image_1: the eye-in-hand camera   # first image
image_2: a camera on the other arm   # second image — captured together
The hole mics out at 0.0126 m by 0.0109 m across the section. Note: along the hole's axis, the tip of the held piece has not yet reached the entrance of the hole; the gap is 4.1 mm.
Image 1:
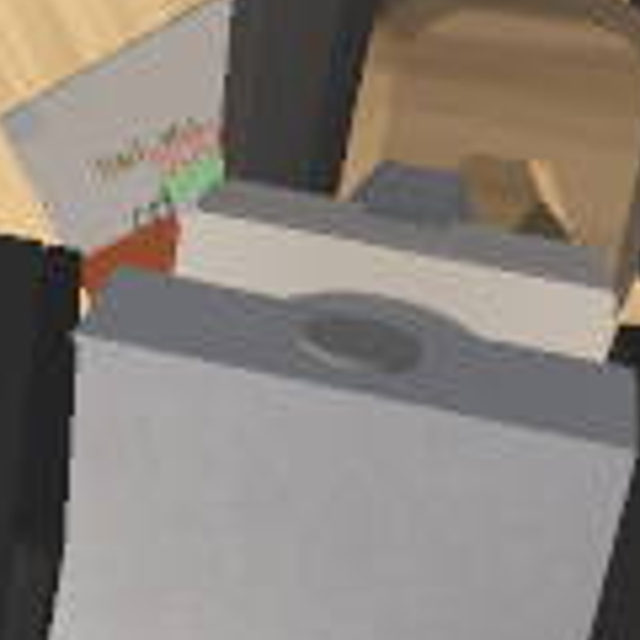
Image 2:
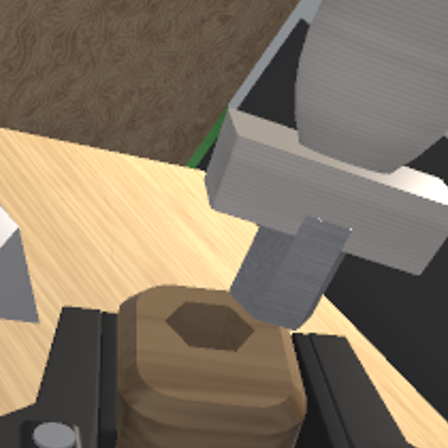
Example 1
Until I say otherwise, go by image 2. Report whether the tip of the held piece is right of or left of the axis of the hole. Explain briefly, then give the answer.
Tip at (269, 306), hole at (209, 325)
Gap along the axis ≈ 4.1 mm
Pushed straight in, it lands at (262, 330)
Its miss has a component of 51.9 px right
Scale that way ≈ 7.32 px/mm
Offset = 51.9 / 7.32 = 7.1 mm
Answer: right

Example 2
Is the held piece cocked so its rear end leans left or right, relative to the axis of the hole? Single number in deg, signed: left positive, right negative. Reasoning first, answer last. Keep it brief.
Tip at (269, 306)
30 mm back along its center line: (376, 96)
If it were straight, that would be at (329, 92)
The difference has a component of 48.8 px right
At about 8.81 px/mm, that's 48.8 / 8.81 = 5.5 mm
Its rear end leans asin(5.5 / 30) = 11° that way, so its tip points left
Answer: -11

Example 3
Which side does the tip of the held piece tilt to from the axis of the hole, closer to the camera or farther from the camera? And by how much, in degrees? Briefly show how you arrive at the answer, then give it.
If it were straight, the held piece would be seen about 58° from end-on
It's seen about 66° from end-on
Its rear end leans 66 - 58 = 8° farther from the camera, so its tip points closer to the camera
Answer: closer, 8 degrees

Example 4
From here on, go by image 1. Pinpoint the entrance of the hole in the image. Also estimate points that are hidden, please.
(493, 225)

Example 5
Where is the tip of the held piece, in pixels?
(409, 228)

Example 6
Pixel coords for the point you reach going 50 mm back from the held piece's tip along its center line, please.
(336, 484)

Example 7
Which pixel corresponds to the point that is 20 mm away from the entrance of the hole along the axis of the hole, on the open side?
(543, 295)

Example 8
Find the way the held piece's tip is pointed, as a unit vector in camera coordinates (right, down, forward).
[0.27, -0.36, 0.89]

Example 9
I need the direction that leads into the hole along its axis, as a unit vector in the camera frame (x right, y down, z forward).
[0.06, -0.32, 0.95]

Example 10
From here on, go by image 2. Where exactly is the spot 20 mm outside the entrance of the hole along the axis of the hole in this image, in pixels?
(240, 195)

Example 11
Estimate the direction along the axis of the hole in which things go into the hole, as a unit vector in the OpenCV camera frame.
[-0.09, 0.79, 0.61]

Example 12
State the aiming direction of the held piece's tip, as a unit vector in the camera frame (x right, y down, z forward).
[-0.30, 0.79, 0.53]

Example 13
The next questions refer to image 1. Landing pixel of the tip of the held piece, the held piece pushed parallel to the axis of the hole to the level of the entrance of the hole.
(401, 215)
